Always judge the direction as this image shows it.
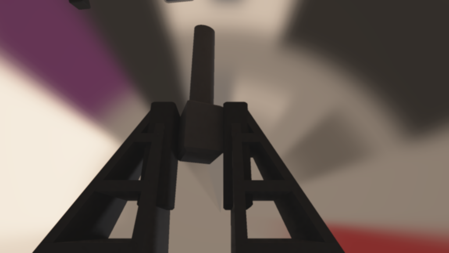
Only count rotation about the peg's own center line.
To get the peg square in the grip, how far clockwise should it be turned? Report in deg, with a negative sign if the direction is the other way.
-21
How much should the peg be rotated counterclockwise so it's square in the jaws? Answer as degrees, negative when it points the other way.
21
